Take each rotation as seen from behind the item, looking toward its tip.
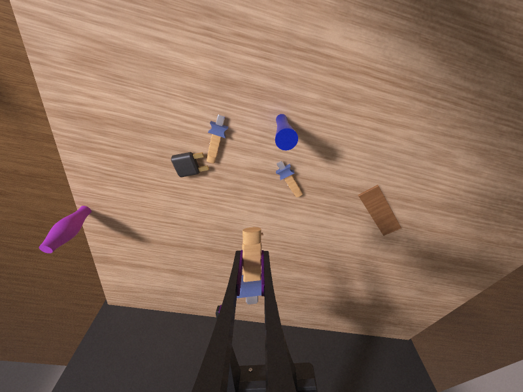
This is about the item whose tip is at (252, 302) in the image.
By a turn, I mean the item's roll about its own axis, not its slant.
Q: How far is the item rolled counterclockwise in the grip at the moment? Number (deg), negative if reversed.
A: 9
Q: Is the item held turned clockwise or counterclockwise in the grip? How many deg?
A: counterclockwise, 9°
